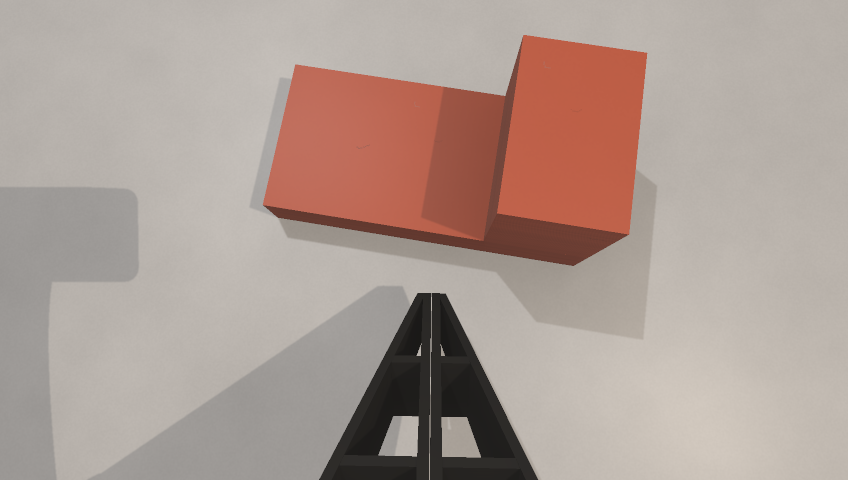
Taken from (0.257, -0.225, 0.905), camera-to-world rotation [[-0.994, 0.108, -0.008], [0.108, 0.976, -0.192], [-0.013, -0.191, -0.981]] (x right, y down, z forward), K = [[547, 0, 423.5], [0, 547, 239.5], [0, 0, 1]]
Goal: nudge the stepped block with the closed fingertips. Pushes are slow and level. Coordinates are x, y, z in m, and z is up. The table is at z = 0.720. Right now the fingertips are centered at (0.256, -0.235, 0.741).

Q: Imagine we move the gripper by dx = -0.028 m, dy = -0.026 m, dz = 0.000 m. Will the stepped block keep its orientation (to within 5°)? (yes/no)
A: no

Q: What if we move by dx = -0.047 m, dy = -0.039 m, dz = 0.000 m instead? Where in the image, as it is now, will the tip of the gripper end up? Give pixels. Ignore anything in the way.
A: (567, 174)
